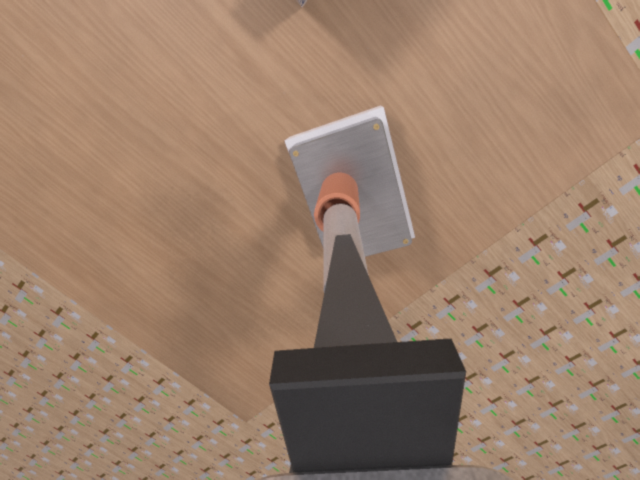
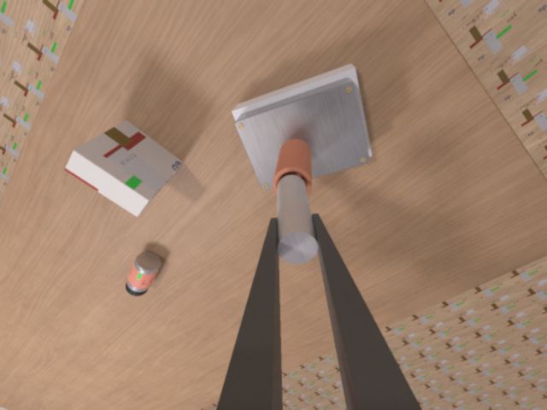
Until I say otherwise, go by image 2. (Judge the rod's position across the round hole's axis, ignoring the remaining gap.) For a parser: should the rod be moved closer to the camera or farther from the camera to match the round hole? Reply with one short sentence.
It should be moved farther from the camera.
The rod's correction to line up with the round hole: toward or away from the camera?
Away
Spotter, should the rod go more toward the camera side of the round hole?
No
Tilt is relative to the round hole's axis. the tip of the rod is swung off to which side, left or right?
left
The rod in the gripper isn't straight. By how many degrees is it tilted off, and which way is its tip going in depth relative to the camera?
4°, tip away from the camera
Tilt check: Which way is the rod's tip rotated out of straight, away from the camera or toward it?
The tip is rotated 4° away from the camera.
